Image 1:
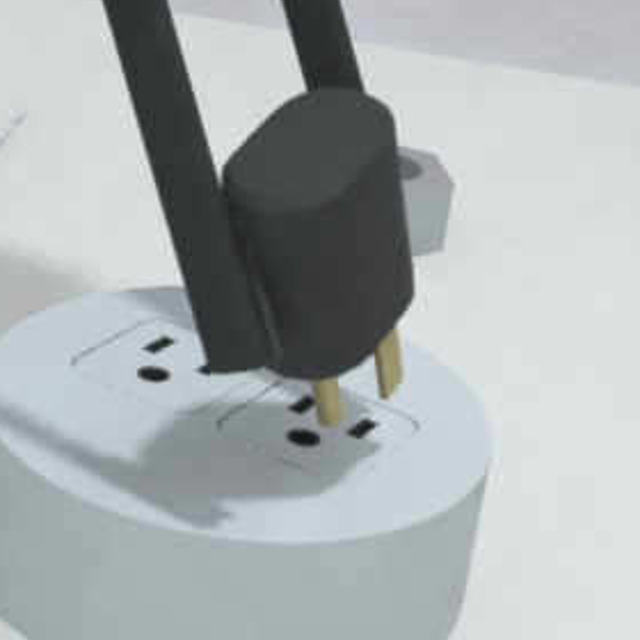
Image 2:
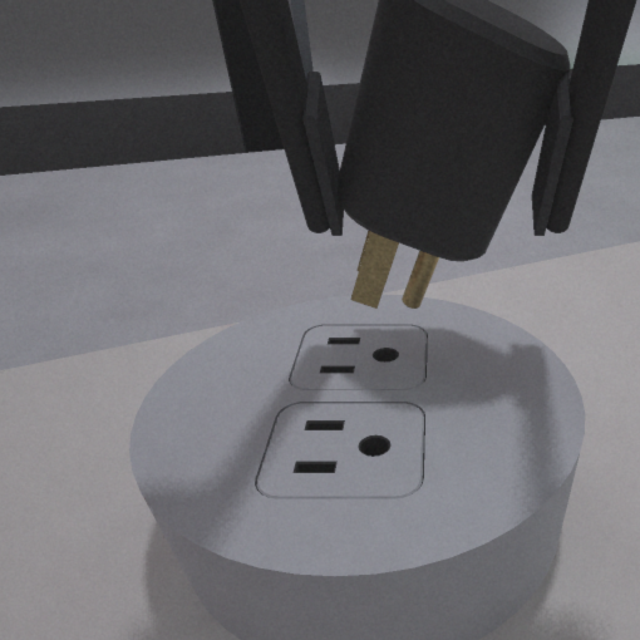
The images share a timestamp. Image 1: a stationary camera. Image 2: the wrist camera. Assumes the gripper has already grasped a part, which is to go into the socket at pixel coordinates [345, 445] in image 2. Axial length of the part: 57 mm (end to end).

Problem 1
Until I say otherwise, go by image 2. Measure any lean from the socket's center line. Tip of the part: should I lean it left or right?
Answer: Right.
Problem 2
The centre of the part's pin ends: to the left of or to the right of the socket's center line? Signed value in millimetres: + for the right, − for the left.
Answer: 12.4
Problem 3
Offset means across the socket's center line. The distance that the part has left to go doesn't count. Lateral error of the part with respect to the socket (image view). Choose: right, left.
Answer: Right
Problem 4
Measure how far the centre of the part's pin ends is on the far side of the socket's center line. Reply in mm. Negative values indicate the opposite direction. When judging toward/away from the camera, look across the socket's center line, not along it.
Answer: 40.1
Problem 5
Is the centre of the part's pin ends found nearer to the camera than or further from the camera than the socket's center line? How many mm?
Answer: 40.1 mm further
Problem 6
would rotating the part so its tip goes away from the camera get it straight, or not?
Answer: no
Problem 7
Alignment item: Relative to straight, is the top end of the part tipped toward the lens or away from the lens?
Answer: The top end is tipped 8° toward the lens.
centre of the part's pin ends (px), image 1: [347, 398]
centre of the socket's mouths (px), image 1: [171, 364]
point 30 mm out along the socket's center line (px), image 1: [188, 222]
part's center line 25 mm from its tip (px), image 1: [330, 291]
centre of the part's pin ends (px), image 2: [387, 295]
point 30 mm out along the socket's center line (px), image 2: [324, 307]
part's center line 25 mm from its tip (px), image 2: [422, 195]
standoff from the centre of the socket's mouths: 11.4 mm
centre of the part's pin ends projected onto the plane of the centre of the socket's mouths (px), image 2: [390, 338]
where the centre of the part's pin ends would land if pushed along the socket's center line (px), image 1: [338, 454]
